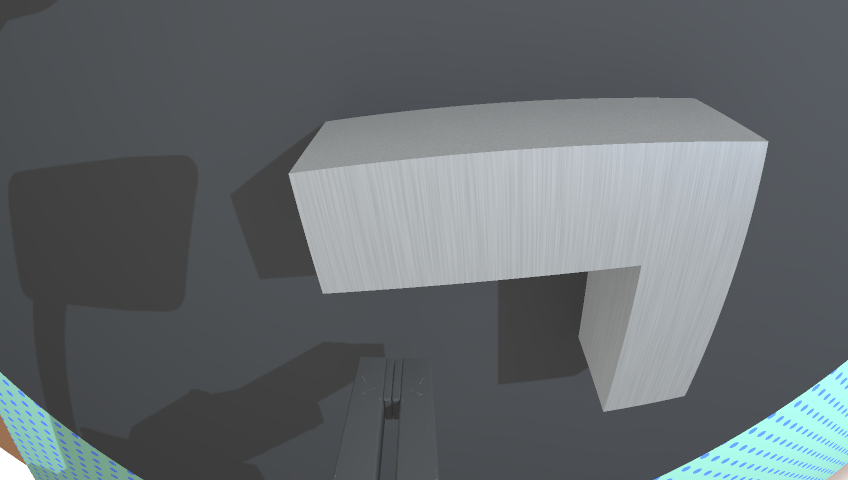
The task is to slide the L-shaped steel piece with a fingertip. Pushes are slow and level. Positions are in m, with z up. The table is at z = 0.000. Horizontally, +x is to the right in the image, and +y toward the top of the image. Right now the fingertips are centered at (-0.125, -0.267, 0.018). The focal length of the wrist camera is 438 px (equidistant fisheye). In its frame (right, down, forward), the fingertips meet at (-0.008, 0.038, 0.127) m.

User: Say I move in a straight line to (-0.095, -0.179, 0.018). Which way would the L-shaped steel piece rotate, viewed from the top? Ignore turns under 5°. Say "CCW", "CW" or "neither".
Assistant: CW

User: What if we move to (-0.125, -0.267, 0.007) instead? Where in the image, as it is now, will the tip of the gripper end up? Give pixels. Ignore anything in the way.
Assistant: (397, 341)
